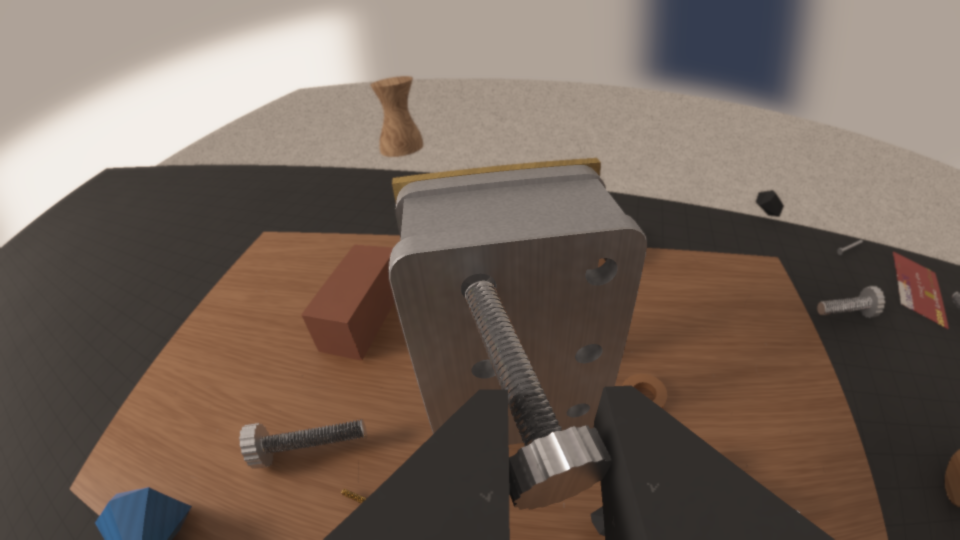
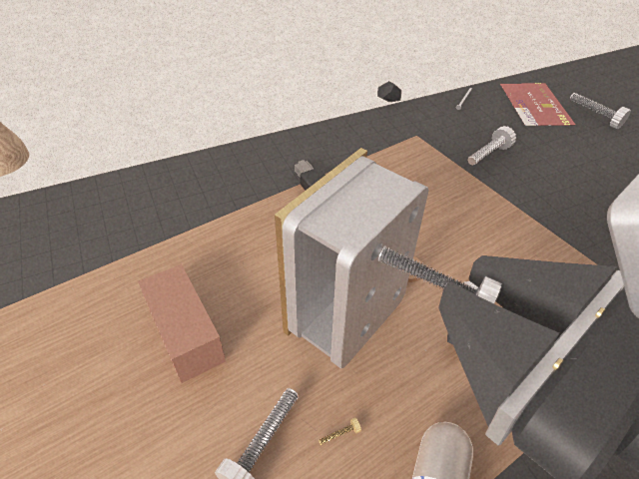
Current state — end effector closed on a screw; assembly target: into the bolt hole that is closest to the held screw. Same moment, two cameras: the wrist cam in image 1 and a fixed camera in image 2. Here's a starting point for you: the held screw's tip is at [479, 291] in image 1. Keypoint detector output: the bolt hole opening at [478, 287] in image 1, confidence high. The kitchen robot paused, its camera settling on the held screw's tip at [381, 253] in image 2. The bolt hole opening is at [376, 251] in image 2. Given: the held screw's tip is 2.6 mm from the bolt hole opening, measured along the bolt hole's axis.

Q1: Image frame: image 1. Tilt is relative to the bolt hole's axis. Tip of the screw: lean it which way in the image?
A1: Right

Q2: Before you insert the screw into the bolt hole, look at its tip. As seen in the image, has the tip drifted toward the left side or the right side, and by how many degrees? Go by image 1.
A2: The left side, 10 degrees

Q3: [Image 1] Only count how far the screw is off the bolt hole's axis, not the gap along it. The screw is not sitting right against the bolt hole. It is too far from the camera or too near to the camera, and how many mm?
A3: Too near to the camera, by 1 mm.

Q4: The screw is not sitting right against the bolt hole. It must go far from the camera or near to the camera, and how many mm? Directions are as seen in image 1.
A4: Far from the camera, by 1 mm.

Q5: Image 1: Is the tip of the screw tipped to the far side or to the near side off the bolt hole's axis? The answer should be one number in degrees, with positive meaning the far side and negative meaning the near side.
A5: -4

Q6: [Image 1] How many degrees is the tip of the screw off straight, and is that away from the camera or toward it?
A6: 4°, toward the camera
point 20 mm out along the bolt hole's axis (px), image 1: [488, 345]
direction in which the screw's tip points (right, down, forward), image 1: [-0.29, -0.62, 0.73]
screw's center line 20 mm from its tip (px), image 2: [421, 271]
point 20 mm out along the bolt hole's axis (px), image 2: [413, 273]
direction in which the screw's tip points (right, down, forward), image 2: [-0.87, -0.40, 0.28]
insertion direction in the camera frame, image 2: [-0.78, -0.46, 0.43]
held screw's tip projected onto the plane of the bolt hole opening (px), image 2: [376, 250]
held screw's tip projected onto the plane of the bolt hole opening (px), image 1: [478, 285]

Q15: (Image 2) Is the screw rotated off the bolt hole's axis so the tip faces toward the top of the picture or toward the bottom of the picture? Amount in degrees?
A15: 5 deg down

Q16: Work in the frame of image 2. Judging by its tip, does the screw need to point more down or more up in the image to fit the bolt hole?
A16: up
